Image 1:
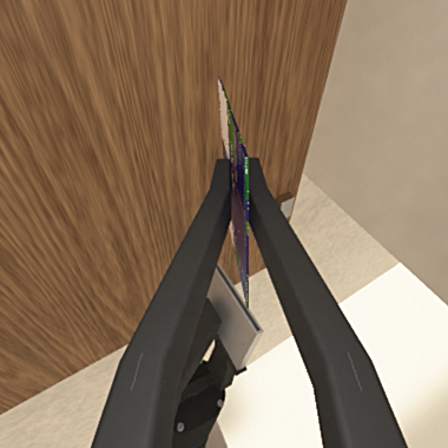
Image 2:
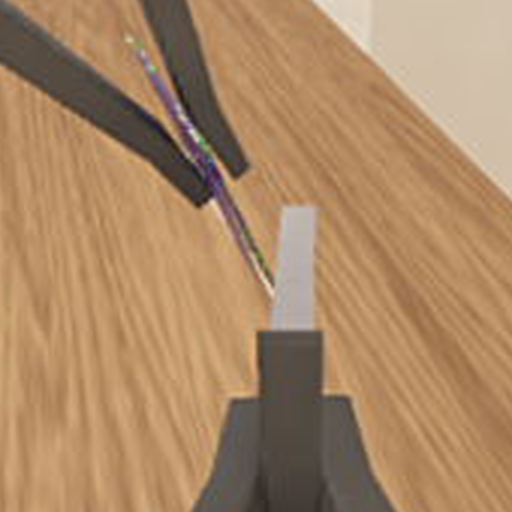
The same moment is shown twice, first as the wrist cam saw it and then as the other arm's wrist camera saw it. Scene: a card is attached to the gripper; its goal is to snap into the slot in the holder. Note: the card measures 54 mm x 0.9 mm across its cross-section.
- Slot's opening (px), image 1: [231, 288]
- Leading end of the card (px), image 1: [236, 258]
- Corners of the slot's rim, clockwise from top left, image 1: [207, 254], [210, 254], [260, 329], [257, 331]
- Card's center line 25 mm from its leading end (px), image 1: [235, 226]
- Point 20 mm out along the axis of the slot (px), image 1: [241, 264]
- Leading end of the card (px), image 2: [265, 268]
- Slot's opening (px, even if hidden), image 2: [299, 363]
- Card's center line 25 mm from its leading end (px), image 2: [232, 218]
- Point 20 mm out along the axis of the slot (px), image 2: [302, 302]
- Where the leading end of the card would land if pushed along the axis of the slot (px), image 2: [255, 352]
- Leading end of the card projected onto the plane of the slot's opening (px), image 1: [222, 295]
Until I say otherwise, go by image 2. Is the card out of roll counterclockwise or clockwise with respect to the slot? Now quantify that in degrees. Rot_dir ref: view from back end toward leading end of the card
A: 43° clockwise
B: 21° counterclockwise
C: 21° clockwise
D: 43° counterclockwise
C
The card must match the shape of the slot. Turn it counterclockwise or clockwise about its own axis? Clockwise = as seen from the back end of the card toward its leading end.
Counterclockwise
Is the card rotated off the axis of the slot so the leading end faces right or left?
Right
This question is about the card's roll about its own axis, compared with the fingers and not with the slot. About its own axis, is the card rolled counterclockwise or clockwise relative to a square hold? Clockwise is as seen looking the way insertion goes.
Counterclockwise
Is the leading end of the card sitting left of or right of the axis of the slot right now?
Left
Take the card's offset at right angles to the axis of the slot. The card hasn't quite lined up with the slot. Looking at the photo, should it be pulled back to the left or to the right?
It should be pulled back to the right.
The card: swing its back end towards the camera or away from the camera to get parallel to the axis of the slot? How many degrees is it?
3° towards
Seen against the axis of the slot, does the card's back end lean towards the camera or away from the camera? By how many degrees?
3° away
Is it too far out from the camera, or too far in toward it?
Too far in toward the camera, 1.5 mm.
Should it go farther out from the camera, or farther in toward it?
Farther out from the camera, 1.5 mm.
